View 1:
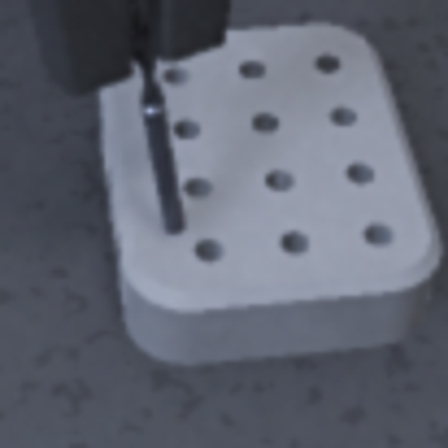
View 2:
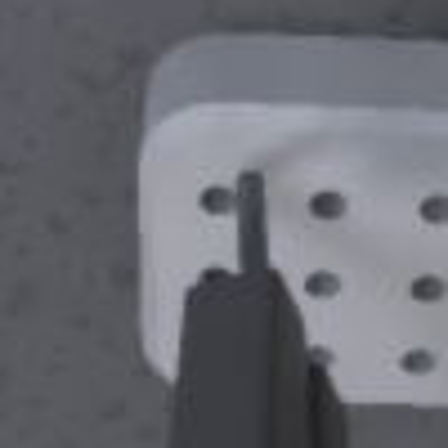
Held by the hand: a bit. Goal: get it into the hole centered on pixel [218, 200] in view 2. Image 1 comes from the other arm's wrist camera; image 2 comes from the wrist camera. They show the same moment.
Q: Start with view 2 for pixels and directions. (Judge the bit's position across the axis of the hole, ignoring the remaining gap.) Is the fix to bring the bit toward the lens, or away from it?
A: Away from the lens, 4.5 mm.

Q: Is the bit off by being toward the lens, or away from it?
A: Toward the lens, 4.5 mm.

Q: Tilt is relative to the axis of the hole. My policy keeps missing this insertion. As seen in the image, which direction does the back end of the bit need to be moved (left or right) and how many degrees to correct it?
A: Left, 3 degrees

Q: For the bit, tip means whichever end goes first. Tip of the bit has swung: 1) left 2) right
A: 1

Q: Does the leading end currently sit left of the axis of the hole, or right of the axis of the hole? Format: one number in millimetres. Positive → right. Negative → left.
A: +3.2

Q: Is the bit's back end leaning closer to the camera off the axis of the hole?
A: yes

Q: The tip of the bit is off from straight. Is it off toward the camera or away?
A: away
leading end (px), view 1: x=175, y=228
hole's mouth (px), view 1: x=209, y=250
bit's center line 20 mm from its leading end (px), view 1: x=155, y=120
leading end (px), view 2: x=249, y=180
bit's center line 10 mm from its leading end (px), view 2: x=252, y=234
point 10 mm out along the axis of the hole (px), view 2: x=214, y=263
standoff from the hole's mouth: 1.6 mm
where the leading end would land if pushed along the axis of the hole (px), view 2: x=249, y=171
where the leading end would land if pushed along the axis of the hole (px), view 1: x=175, y=235

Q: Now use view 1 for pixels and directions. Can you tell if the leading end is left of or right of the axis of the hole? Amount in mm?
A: 4.8 mm left

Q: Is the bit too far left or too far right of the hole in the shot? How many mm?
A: Left, 4.8 mm
